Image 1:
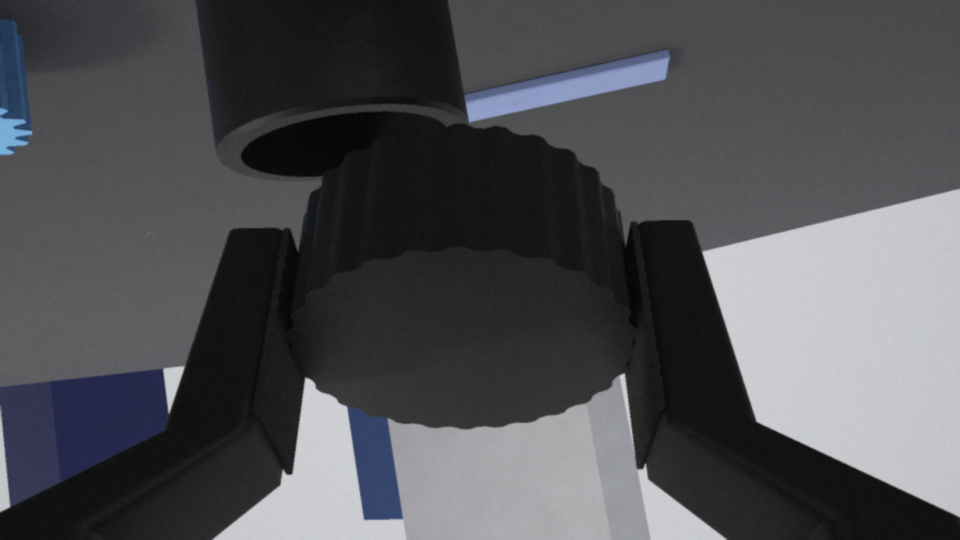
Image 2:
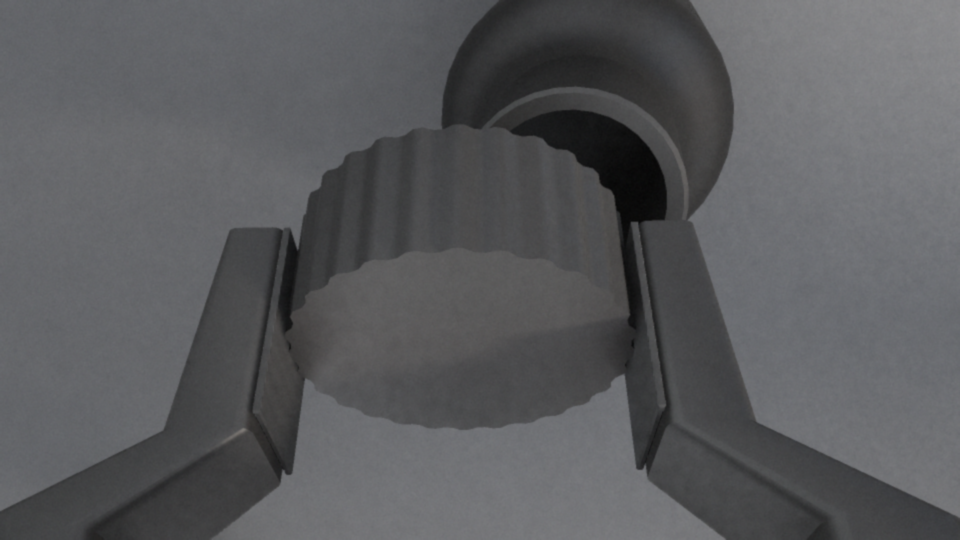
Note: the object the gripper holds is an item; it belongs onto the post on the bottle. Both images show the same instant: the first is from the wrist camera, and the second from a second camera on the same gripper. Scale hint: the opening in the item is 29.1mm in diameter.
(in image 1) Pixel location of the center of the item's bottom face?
(463, 238)
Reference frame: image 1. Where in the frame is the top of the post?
(346, 147)
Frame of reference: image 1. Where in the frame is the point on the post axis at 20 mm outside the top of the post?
(374, 329)
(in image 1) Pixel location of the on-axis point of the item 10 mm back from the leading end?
(462, 317)
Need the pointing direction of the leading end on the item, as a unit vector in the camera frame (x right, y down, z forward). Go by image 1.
[-0.01, -0.81, 0.59]
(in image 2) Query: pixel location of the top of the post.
(570, 203)
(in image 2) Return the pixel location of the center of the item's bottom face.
(462, 239)
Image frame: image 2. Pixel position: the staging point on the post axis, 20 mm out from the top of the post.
(558, 274)
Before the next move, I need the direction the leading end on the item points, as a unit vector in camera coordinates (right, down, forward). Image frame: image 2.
[-0.01, -0.81, 0.59]
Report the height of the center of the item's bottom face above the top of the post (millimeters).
12 mm
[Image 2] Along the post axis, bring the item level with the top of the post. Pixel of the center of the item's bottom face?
(479, 201)
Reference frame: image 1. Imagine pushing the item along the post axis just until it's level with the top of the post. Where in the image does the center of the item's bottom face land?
(444, 130)
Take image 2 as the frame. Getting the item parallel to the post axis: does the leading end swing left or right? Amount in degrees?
Right, 15°
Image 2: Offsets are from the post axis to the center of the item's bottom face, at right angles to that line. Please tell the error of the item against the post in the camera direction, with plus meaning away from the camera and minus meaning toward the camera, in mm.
+3 mm
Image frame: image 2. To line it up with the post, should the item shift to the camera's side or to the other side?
the camera's side
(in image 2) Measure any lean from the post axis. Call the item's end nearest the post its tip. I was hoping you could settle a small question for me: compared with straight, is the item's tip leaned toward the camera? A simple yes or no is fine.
Yes
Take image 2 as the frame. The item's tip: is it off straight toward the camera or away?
Toward, by 27°.
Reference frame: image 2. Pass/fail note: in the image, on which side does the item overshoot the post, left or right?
Left
